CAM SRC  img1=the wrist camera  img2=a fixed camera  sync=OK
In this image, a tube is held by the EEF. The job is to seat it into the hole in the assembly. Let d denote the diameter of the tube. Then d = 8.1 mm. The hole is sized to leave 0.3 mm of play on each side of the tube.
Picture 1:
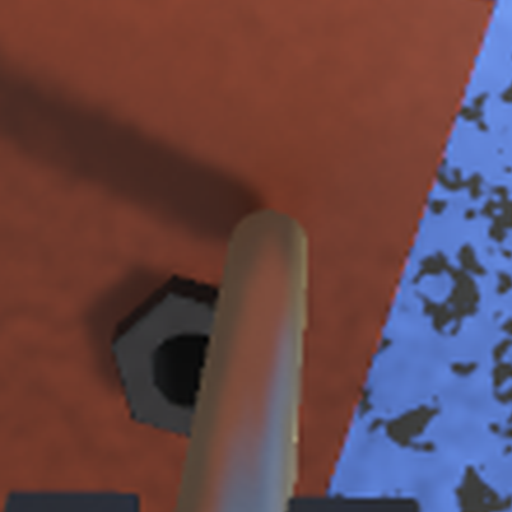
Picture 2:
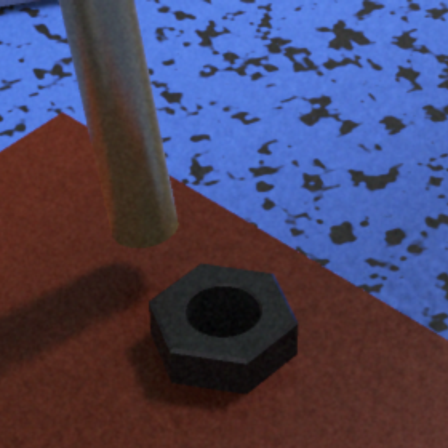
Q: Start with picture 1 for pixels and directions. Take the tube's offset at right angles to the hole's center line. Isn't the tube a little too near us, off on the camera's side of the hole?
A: Yes

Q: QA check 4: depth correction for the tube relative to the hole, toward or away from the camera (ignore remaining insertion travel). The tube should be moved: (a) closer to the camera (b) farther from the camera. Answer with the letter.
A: b

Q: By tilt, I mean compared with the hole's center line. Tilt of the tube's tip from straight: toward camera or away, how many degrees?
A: Away, 9°

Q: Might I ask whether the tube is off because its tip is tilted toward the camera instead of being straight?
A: No
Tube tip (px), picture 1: (268, 248)
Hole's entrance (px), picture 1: (191, 371)
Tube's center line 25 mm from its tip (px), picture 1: (259, 318)
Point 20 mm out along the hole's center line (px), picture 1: (174, 465)
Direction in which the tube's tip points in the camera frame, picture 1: [0.07, -0.18, 0.98]
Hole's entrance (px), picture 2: (223, 309)
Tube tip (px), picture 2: (144, 227)
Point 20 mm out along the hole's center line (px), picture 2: (220, 173)
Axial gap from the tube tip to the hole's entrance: 0.8 mm
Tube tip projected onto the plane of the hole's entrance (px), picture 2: (145, 232)
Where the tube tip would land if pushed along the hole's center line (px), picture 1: (268, 245)

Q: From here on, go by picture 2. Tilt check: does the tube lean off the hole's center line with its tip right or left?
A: Right

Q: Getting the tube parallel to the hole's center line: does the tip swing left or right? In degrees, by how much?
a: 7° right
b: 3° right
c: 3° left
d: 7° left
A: d
